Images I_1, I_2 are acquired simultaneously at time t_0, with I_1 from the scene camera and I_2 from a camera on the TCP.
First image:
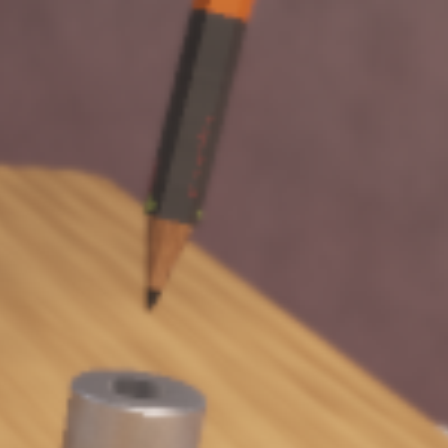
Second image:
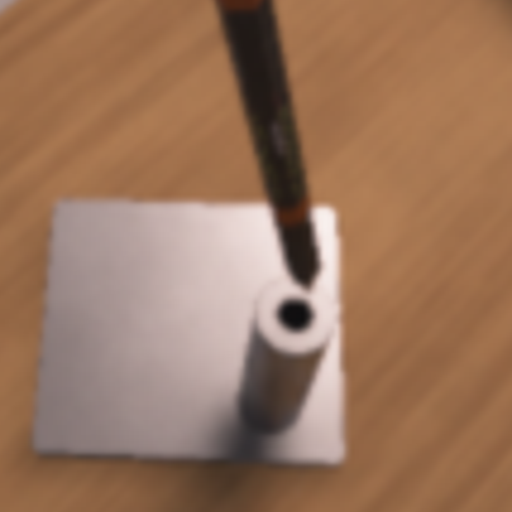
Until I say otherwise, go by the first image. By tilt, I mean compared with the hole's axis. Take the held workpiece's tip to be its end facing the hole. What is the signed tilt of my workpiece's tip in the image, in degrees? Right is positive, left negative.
-5°

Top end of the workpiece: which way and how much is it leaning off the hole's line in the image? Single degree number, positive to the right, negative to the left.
5°

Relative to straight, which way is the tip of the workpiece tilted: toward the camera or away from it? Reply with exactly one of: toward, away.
toward

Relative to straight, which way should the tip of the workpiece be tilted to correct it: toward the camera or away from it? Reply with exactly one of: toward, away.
away
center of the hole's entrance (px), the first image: [139, 389]
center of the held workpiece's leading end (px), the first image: [148, 311]
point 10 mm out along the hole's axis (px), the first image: [150, 312]
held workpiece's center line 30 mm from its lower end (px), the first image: [205, 72]
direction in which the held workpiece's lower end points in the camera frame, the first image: [-0.23, 0.97, 0.08]
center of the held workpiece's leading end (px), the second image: [309, 292]
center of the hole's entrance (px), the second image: [295, 314]
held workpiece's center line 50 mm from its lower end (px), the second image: [282, 170]
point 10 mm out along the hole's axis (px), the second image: [300, 295]
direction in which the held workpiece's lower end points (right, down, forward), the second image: [0.20, 0.44, 0.88]
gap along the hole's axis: 10.6 mm
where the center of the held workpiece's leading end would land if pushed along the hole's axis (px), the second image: [303, 312]
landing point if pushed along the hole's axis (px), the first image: [136, 392]

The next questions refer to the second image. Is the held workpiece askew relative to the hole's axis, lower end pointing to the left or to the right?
right

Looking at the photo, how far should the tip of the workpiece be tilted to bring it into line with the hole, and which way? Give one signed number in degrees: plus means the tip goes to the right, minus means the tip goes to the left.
-11°
